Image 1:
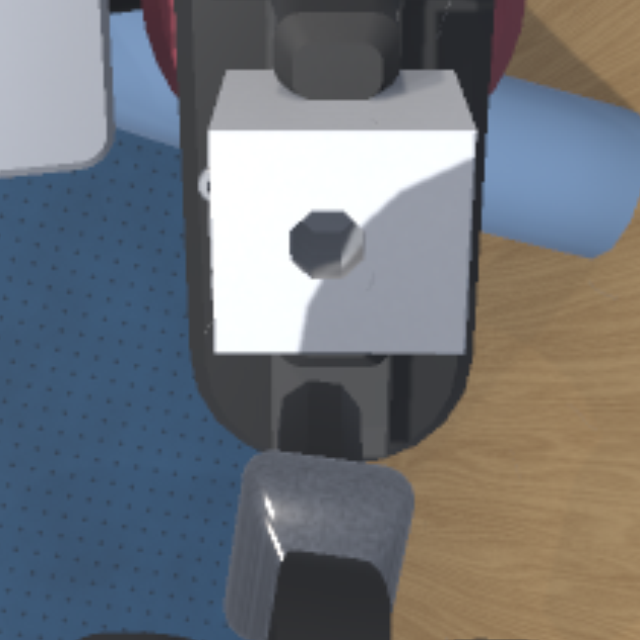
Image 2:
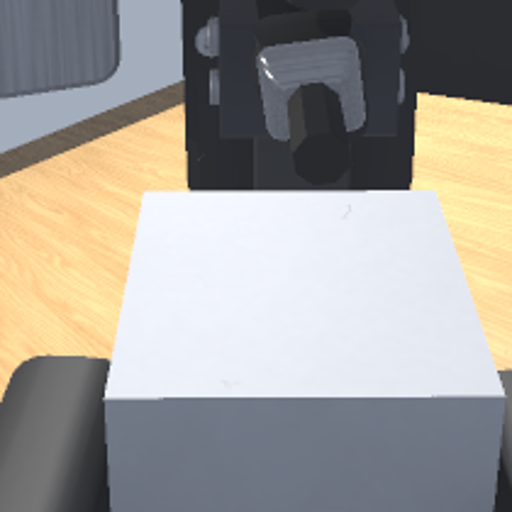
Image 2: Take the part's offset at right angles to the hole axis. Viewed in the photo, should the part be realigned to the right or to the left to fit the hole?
Left
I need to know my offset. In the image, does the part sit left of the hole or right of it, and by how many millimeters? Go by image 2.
Right of it, 3.8 mm
